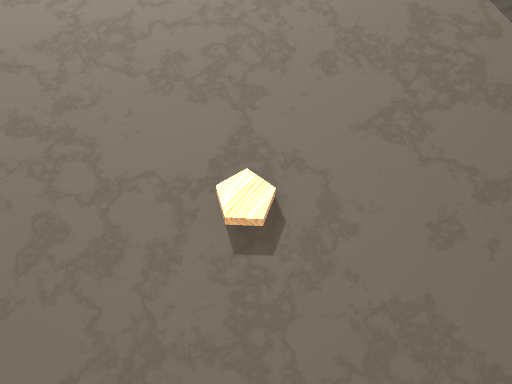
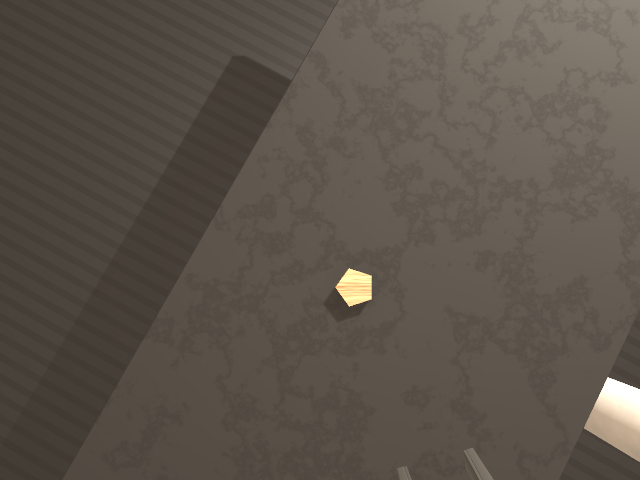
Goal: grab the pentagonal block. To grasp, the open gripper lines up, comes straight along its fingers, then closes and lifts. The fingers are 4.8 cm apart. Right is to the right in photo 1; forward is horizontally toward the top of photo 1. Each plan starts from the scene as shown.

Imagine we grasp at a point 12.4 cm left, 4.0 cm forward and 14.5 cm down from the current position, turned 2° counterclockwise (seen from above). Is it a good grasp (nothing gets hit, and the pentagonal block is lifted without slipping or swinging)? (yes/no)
no

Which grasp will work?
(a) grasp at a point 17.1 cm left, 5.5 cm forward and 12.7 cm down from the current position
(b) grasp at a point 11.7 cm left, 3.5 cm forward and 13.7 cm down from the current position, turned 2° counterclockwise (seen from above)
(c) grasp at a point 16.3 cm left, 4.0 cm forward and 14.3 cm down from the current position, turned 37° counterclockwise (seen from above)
(c)

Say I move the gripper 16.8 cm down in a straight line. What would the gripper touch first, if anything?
The table

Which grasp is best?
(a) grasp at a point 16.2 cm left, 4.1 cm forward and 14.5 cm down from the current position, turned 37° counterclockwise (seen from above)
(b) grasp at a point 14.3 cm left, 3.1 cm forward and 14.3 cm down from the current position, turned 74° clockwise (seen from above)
(a)

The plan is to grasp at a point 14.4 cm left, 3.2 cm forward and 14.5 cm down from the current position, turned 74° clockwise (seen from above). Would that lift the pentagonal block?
No.

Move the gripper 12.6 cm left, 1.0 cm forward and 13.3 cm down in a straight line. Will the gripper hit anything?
No

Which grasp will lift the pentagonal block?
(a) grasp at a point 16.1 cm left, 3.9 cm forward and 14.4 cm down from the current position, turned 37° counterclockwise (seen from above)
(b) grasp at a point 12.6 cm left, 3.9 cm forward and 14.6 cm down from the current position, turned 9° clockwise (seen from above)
(a)

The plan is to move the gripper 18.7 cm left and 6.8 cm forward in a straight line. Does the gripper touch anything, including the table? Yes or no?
No
